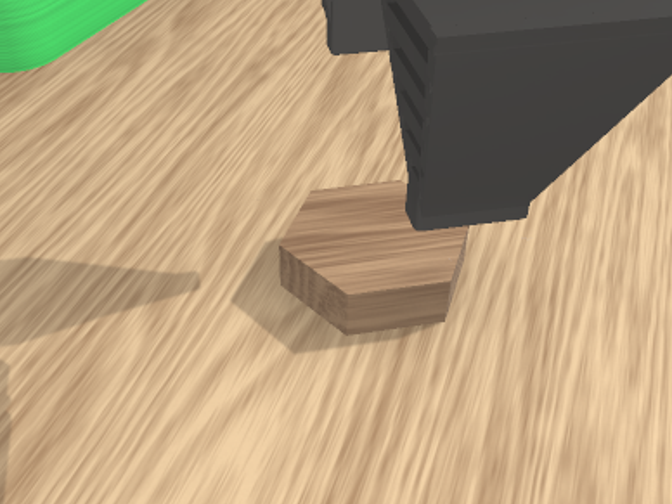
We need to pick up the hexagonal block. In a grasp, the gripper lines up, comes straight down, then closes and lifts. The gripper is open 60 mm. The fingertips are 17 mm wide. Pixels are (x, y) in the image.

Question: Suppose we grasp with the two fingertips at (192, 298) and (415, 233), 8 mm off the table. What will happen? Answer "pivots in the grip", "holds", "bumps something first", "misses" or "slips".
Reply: bumps something first
